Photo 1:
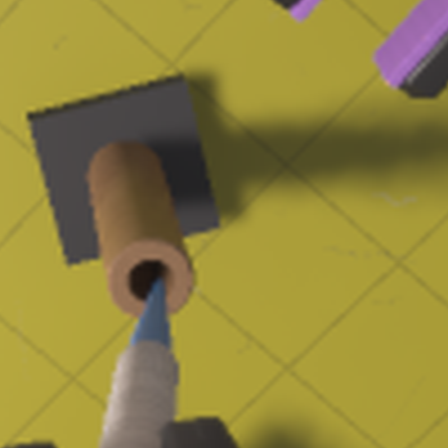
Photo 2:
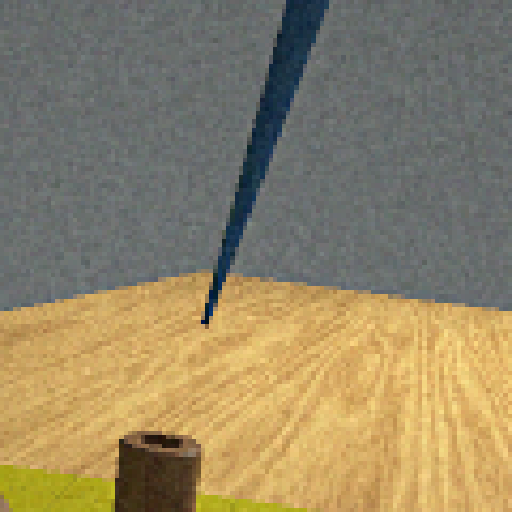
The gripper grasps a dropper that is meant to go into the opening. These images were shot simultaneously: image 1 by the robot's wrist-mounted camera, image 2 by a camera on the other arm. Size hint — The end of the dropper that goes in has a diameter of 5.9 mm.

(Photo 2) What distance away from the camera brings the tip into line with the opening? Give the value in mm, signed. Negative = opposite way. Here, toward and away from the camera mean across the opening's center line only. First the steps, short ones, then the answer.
Photo 2: tip at (204, 325), opening at (162, 441)
Photo 1: tip at (159, 283), opening at (150, 281)
Let g be the gap along the axis, d the offset away from photo 2's camera, and s the offset to the right in photo 2
s ≈ 4.2 mm
In photo 2 it looks 16.9 mm out along the axis: 0.97 g + 0.25 d = 16.9
In photo 1 it looks 1.1 mm across the axis (right is positive): -0.76 d - 0.64 s = 1.1
Solving: g = 18.7 mm, d = -5.0 mm
Final answer: 5.0
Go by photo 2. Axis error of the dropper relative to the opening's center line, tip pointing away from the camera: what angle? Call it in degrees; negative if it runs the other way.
4
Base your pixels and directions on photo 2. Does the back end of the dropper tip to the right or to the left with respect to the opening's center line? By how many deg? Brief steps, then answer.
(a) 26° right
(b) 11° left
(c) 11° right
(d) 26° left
Tip at (204, 325)
30 mm back along its center line: (274, 105)
If it were straight, that would be at (231, 97)
The difference has a component of 43.2 px to the right
At about 7.63 px/mm, that's 43.2 / 7.63 = 5.7 mm
Its back end leans asin(5.7 / 30) = 11° that way, so its tip points to the left
Final answer: c
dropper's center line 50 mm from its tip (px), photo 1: (148, 367)
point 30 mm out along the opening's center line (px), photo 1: (170, 359)
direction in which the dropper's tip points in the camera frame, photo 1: [0.22, -0.18, 0.96]
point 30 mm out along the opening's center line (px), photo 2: (184, 238)
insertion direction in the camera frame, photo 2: [-0.11, 0.95, 0.29]
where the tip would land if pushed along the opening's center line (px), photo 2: (189, 452)
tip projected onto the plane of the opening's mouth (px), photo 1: (148, 239)
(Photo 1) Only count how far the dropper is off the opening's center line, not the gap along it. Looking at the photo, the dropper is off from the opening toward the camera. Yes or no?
Yes
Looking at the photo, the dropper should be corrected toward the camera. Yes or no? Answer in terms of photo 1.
No
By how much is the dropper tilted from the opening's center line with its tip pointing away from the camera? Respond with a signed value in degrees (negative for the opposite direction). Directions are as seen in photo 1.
11
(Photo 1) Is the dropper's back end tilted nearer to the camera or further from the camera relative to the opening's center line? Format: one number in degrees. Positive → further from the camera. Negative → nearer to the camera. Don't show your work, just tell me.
-11
